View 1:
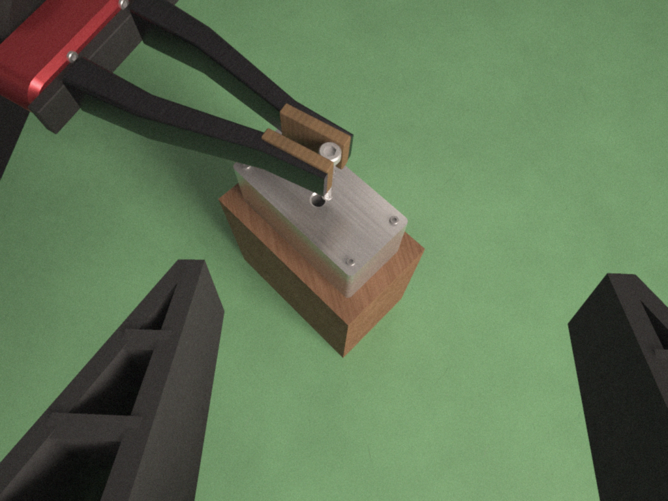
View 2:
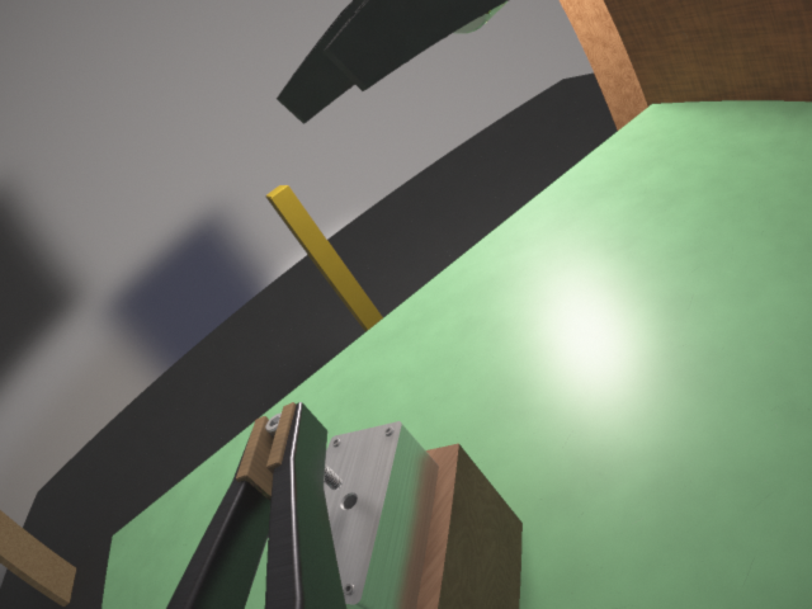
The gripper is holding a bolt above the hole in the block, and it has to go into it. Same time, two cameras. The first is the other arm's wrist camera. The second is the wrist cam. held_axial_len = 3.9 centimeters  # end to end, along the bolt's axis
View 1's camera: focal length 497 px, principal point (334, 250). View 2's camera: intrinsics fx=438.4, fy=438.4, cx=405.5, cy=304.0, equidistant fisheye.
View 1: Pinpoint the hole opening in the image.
(318, 199)
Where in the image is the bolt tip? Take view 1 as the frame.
(326, 195)
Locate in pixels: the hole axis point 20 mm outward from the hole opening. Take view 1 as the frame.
(317, 178)
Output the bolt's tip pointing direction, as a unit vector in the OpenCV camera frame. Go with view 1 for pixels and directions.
[-0.04, 0.34, 0.94]
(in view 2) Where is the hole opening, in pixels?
(349, 501)
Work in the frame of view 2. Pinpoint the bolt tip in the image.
(336, 484)
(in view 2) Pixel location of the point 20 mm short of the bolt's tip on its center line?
(306, 454)
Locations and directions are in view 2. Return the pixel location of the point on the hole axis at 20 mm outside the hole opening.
(318, 475)
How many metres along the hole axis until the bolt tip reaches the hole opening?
0.0073 m
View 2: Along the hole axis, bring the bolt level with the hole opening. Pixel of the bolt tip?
(347, 493)
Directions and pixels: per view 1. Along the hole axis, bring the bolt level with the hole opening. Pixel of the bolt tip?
(327, 202)
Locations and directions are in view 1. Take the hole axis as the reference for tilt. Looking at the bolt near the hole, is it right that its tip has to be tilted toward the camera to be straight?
Yes
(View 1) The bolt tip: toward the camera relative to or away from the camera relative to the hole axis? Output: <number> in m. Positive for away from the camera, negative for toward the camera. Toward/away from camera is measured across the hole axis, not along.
-0.0015
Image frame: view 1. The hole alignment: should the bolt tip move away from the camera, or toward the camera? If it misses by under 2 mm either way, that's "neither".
neither
